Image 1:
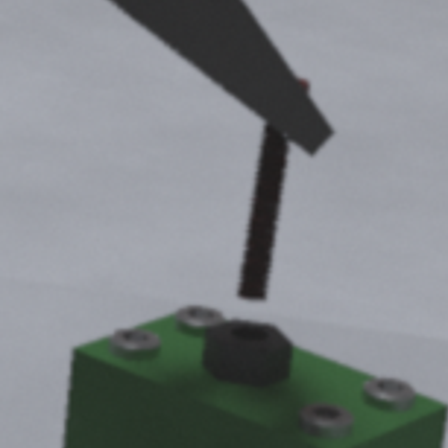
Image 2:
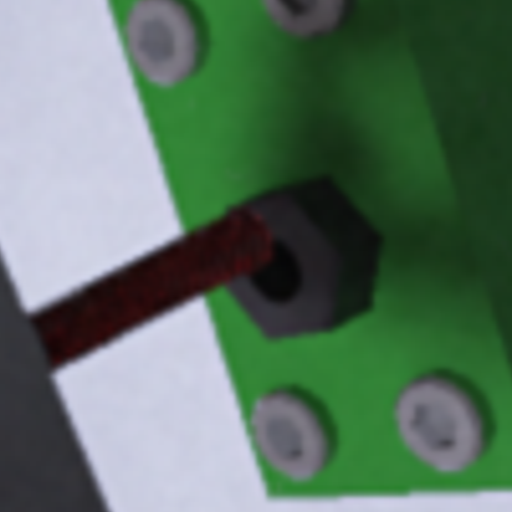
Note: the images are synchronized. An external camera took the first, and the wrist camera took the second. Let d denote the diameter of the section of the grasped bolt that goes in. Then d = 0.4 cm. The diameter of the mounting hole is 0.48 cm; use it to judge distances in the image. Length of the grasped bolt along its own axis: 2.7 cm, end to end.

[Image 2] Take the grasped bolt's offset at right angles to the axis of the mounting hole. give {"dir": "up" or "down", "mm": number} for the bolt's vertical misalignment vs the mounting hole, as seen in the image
{"dir": "up", "mm": 3}
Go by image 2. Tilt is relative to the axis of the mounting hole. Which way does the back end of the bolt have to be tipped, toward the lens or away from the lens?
Toward the lens
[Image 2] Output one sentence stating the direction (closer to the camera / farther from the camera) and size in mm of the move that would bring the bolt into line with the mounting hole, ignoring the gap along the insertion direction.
Move it 6 mm farther from the camera.
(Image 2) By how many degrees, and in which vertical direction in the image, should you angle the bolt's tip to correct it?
2.6° down
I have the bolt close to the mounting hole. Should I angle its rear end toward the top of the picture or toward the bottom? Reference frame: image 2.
Top
